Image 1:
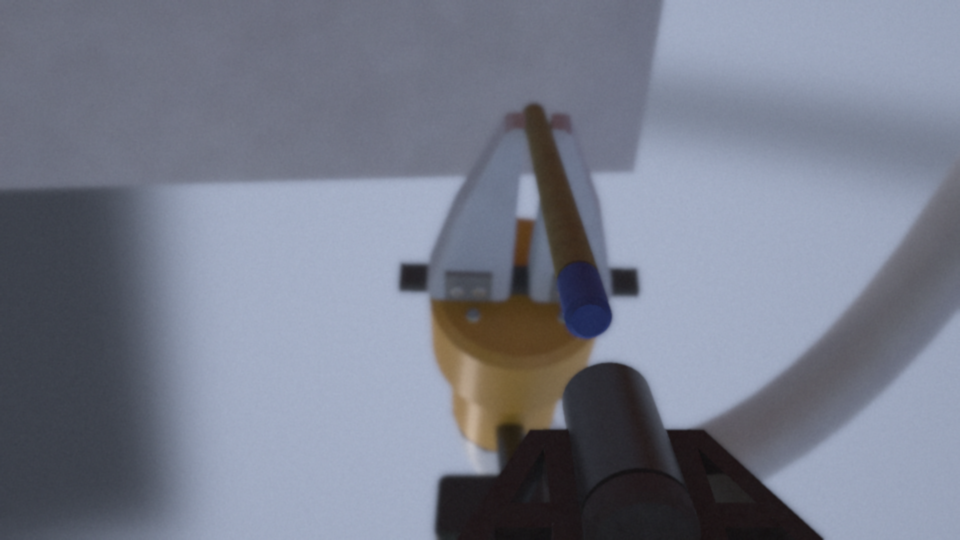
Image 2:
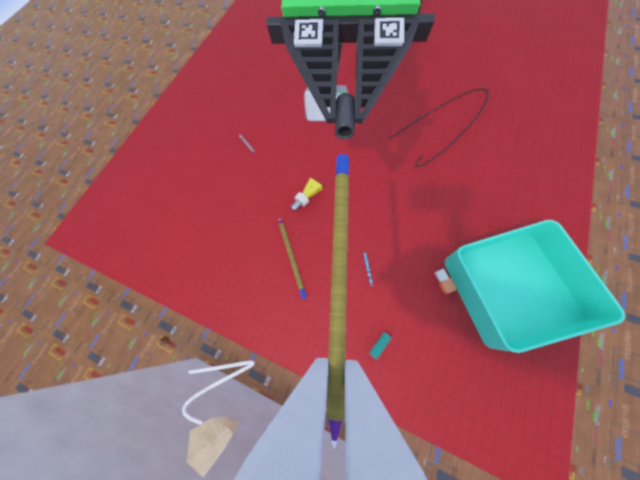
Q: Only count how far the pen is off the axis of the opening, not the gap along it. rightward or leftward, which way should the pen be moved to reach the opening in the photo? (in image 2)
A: rightward
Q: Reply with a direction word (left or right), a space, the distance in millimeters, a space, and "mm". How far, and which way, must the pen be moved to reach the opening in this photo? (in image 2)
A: right 1 mm
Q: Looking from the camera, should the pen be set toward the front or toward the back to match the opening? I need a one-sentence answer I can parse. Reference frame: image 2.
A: It should be set toward the front.
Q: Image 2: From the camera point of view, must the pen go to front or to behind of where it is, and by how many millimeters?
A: To front, 4 mm
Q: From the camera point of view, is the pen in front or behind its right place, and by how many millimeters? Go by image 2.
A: Behind, 4 mm
